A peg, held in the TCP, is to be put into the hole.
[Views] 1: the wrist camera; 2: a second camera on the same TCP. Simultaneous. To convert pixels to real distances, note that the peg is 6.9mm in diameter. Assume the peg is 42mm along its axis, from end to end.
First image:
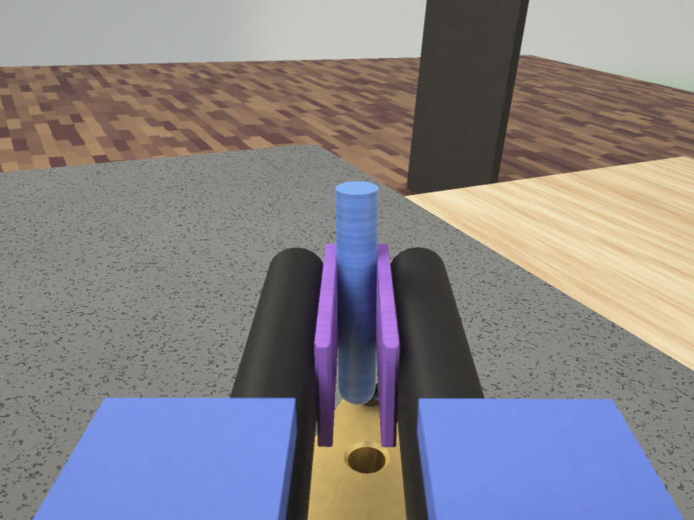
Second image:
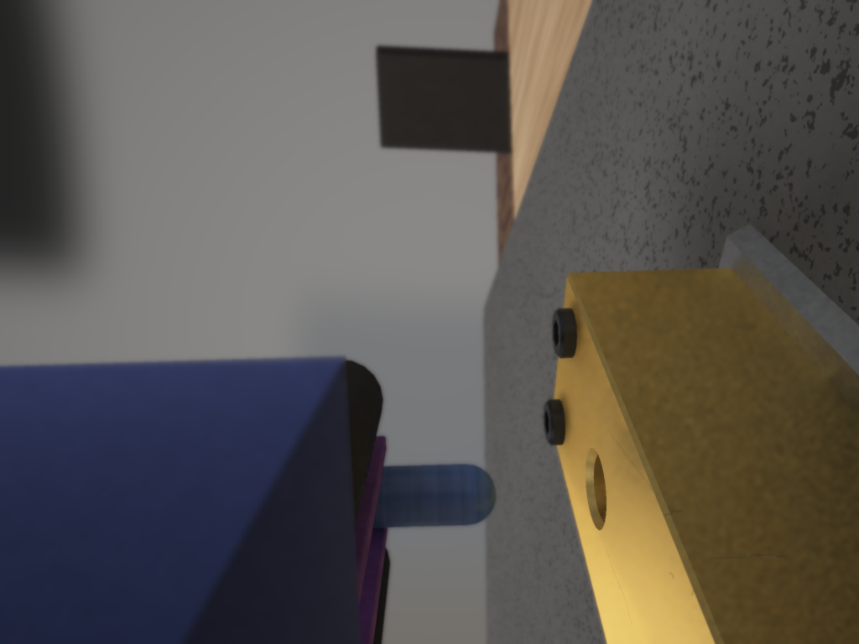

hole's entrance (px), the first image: (366, 456)
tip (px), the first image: (356, 400)
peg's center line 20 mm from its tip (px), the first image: (356, 306)
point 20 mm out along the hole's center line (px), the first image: (367, 368)
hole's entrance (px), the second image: (595, 488)
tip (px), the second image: (495, 493)
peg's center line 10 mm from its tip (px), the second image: (408, 495)
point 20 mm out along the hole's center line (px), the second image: (411, 493)
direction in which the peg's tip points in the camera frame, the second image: [1.00, -0.03, -0.01]
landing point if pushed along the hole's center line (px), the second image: (587, 490)
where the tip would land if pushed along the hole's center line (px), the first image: (356, 445)
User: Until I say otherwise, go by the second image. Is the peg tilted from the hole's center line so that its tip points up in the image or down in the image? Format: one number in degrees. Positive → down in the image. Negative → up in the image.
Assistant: 0
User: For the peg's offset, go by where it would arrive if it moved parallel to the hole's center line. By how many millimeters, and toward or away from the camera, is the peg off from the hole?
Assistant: 4 mm away from the camera.
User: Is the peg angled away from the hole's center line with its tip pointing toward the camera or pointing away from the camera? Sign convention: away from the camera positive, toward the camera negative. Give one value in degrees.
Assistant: 0
